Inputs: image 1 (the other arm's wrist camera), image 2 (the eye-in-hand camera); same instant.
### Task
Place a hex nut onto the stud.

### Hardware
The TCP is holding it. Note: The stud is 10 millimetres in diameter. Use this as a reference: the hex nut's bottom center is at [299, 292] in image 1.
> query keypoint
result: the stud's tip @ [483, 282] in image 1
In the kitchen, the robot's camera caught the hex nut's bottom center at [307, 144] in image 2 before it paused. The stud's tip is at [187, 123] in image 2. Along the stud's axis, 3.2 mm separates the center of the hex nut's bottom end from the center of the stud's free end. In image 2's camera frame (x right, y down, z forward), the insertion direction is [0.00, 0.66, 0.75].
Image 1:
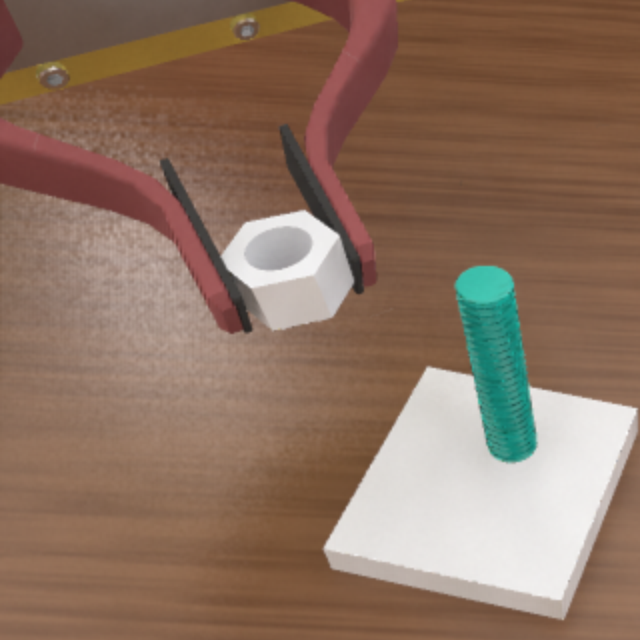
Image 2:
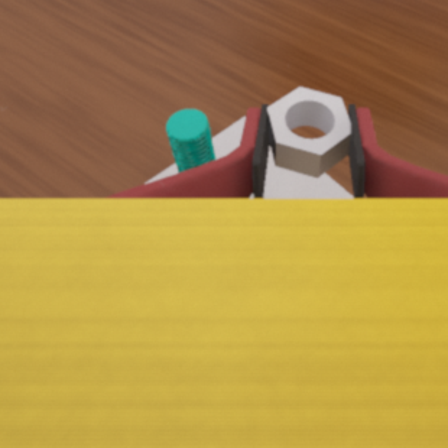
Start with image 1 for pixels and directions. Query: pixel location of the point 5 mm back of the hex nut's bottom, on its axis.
[287, 266]
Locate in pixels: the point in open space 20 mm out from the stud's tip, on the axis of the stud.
[464, 173]
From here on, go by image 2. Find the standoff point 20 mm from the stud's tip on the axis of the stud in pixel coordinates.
[171, 60]
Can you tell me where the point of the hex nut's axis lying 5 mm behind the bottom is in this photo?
[308, 129]
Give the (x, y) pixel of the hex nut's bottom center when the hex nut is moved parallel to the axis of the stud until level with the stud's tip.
[307, 153]
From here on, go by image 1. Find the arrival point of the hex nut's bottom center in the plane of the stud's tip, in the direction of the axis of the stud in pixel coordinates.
[304, 309]
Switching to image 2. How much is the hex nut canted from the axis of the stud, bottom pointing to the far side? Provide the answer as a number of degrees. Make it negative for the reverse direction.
1
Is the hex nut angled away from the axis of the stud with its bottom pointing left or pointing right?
Left
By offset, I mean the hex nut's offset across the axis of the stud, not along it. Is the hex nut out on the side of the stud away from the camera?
No
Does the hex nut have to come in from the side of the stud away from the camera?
No
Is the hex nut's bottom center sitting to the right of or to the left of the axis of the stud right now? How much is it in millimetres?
Right, 25.9 mm
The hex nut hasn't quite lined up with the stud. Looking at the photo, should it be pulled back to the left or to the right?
It should be pulled back to the left.
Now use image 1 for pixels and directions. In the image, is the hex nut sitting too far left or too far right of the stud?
Left
